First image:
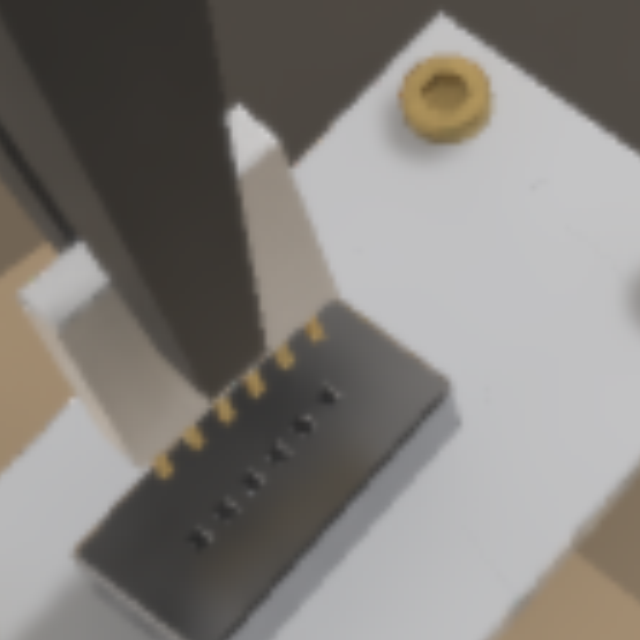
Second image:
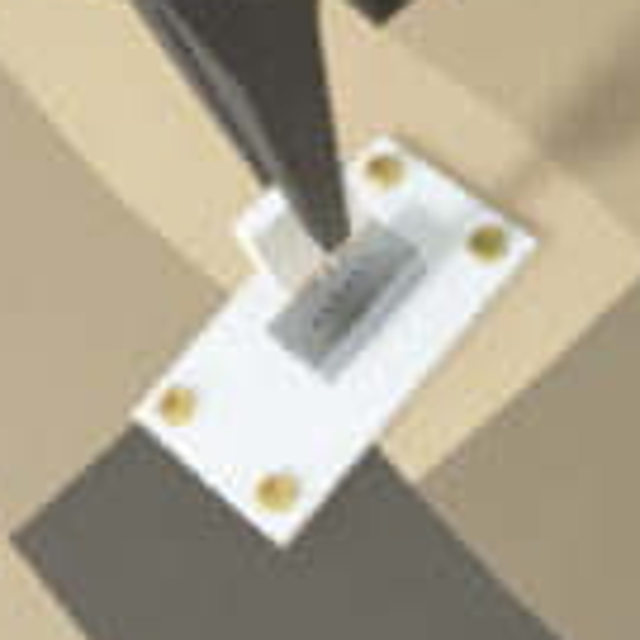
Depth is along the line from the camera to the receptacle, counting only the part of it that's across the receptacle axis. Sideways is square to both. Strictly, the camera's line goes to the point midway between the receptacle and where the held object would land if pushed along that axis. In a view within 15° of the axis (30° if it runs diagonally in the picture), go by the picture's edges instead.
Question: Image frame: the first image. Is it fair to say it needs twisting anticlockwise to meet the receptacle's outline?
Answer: Yes
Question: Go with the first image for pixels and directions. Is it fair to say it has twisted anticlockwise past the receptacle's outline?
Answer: No
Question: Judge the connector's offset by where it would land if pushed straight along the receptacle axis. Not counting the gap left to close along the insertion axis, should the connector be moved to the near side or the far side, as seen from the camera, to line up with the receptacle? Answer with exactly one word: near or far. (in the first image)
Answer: near
